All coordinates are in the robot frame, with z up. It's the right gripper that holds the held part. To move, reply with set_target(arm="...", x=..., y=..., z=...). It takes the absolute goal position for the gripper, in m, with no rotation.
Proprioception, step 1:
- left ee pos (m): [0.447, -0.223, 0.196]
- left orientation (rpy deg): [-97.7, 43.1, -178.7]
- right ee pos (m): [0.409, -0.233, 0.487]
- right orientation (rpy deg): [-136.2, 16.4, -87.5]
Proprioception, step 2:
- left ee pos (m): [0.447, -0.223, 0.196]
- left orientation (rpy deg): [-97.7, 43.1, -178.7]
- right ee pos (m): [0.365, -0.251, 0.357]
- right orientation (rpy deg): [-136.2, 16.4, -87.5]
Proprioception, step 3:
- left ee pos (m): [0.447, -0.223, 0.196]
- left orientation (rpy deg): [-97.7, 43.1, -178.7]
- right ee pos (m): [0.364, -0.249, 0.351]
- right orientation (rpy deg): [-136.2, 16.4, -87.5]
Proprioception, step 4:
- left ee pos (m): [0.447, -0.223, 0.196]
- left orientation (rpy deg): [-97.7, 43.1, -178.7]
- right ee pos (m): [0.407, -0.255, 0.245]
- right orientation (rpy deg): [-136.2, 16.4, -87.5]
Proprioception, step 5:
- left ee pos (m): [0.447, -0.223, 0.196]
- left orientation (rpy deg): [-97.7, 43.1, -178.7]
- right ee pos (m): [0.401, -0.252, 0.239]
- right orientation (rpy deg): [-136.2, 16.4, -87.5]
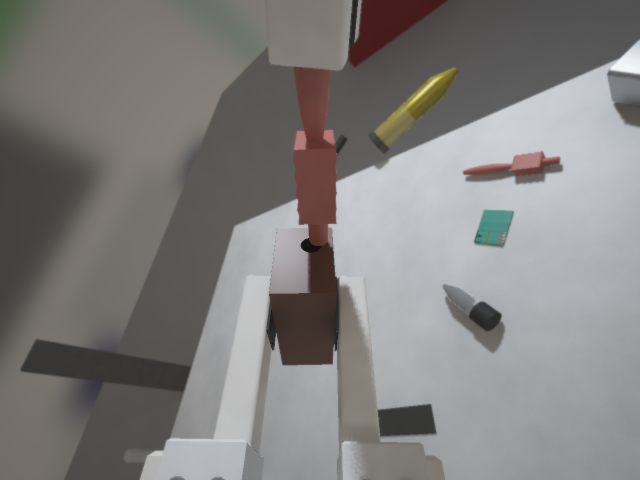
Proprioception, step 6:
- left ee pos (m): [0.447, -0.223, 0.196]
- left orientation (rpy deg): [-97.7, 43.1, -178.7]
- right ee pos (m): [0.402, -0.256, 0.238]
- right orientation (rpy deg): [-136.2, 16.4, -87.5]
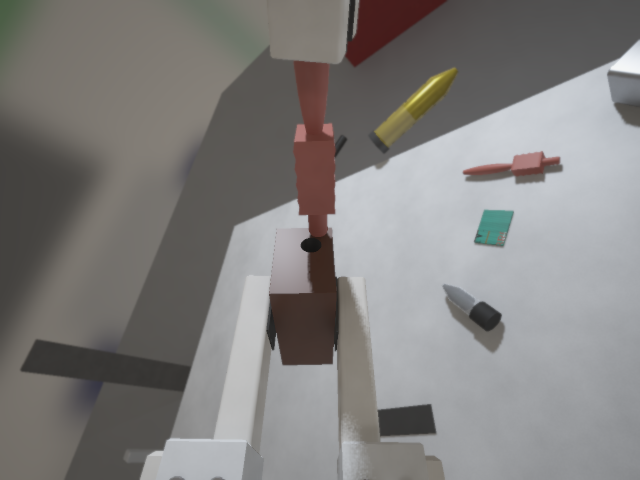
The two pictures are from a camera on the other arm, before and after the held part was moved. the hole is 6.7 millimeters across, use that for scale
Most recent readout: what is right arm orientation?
[-136.2, 16.4, -87.5]

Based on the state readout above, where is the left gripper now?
[0.447, -0.223, 0.196]
